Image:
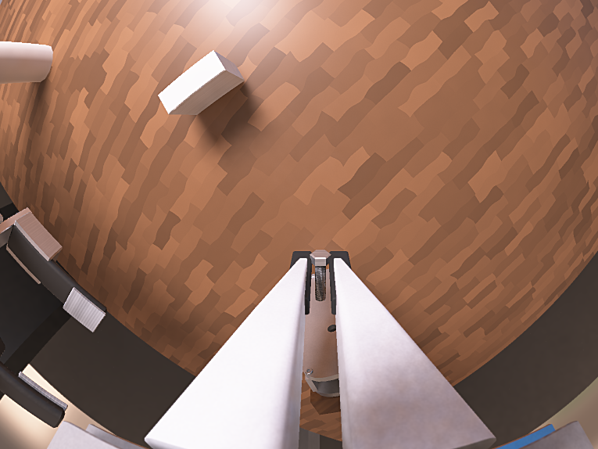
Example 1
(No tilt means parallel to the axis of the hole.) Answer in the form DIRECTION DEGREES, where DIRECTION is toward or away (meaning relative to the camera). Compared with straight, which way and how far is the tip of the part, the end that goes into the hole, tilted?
away 4
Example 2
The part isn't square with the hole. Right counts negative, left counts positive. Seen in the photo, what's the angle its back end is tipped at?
-17°
